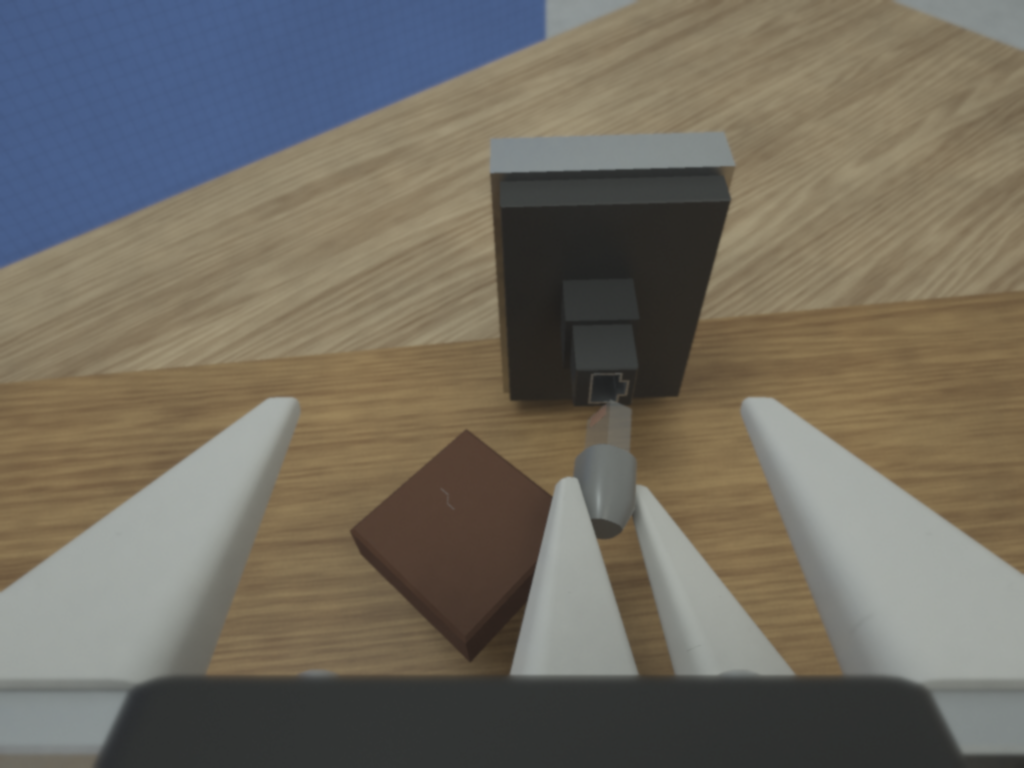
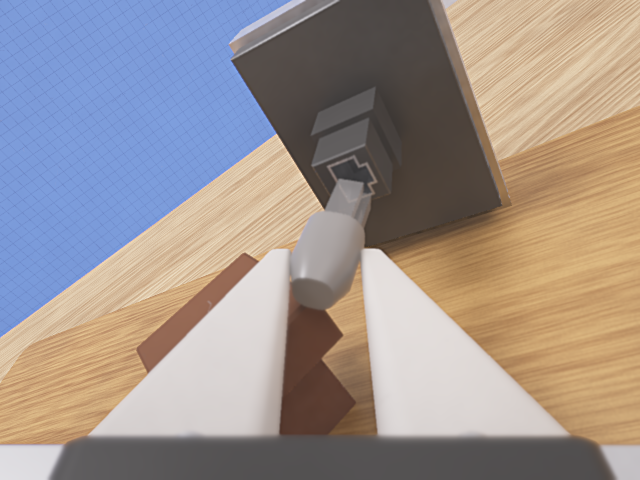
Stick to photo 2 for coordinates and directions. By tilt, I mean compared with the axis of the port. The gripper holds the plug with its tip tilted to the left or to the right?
The tip is tilted to the right.

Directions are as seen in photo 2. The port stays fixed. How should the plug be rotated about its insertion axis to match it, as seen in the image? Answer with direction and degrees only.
counterclockwise 28 degrees

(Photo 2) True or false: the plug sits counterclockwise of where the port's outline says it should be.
False.

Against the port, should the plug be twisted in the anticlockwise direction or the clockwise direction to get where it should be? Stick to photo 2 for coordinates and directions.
anticlockwise

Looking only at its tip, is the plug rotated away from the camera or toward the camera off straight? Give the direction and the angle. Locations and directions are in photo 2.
Toward the camera, 4°

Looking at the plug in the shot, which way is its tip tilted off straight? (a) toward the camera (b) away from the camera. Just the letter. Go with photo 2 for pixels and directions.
a

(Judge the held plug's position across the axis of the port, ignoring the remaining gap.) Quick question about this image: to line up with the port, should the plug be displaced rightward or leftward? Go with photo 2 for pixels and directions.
It should be displaced leftward.

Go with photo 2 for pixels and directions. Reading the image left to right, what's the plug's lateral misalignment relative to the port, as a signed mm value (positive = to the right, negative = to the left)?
+0.7 mm

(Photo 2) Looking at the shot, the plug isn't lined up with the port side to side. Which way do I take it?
Left
